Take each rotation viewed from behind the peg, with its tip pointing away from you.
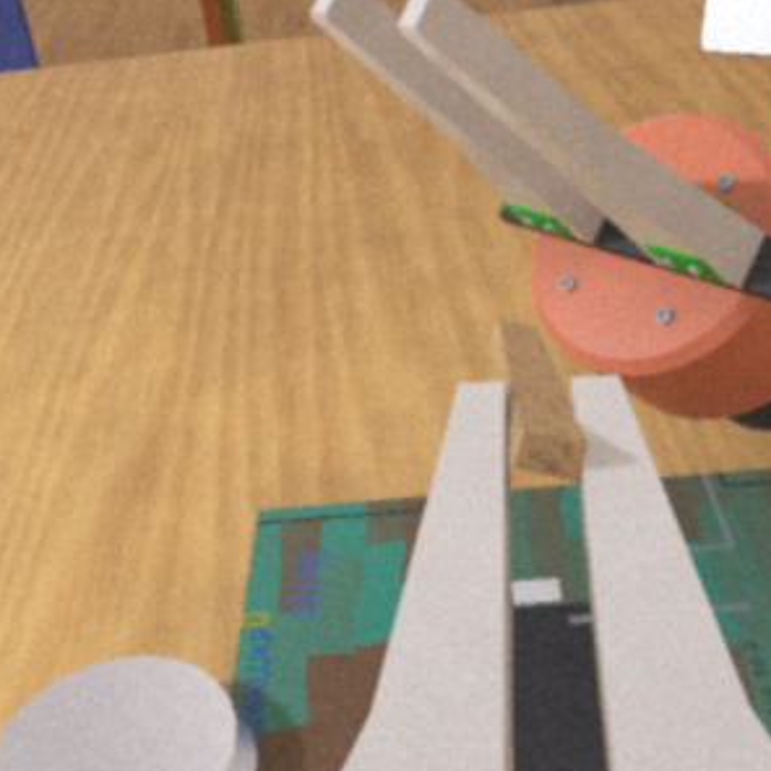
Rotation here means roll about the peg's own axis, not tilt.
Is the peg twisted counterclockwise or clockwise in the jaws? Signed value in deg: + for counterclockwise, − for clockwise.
-18

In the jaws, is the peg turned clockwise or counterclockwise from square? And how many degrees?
Clockwise, 18°
